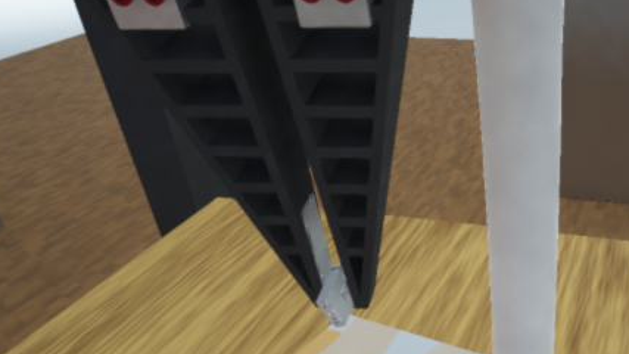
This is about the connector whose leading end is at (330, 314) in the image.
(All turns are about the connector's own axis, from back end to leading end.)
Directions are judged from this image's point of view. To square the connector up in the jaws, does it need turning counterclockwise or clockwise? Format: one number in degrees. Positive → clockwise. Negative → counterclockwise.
20
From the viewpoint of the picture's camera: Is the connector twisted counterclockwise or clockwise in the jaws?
Counterclockwise
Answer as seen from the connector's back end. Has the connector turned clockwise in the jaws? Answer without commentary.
Yes
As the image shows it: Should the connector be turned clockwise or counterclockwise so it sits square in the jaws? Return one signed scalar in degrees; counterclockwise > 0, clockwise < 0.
-20
